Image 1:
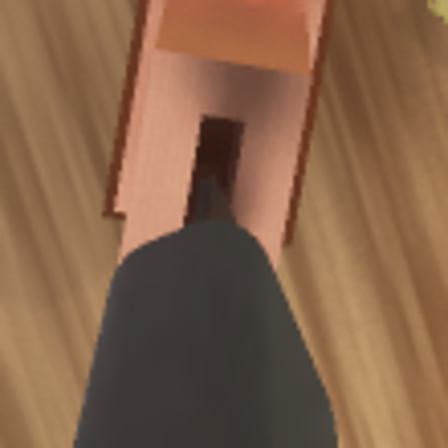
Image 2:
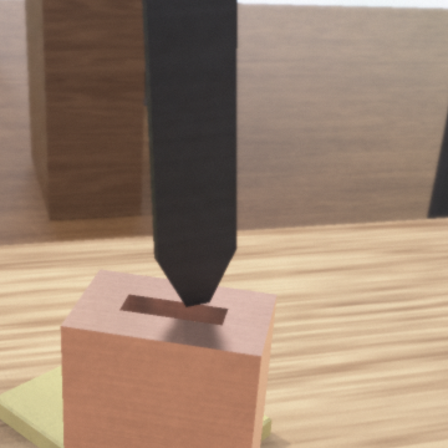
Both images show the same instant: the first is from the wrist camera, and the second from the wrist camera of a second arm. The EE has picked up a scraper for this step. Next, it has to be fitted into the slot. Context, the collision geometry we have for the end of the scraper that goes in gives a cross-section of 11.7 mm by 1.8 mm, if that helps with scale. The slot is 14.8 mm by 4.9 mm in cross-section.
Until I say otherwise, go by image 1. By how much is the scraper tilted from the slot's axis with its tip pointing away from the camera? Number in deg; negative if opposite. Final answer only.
4

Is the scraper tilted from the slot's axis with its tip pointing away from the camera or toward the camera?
away

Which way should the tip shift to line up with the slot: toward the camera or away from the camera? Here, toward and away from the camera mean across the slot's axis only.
toward

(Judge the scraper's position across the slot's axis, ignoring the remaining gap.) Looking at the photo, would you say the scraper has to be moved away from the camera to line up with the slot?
No

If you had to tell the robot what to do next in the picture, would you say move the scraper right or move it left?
I'd say move it left.

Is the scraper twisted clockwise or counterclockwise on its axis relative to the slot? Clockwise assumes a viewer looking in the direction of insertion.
counterclockwise

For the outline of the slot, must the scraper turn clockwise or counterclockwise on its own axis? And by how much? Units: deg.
clockwise, 32°
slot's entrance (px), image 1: (212, 181)
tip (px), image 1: (227, 209)
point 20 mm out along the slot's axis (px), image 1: (207, 240)
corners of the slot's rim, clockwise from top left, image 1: (202, 114), (245, 121), (223, 248), (180, 241)
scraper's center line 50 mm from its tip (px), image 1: (222, 347)
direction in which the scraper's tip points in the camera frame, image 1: [-0.04, -0.10, 0.99]
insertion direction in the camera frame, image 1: [-0.03, -0.17, 0.98]
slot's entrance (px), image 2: (174, 309)
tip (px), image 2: (197, 303)
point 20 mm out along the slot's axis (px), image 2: (180, 177)
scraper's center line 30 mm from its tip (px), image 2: (192, 97)
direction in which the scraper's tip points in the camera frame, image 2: [0.00, 0.89, 0.46]
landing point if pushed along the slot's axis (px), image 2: (197, 305)
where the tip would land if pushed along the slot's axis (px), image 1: (227, 209)

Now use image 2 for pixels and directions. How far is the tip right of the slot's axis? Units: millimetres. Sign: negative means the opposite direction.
3.2

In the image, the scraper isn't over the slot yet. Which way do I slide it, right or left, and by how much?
Left, 3.2 mm

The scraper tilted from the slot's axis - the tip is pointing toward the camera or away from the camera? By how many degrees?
toward, 1°

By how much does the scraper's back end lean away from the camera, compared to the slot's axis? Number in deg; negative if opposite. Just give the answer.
1
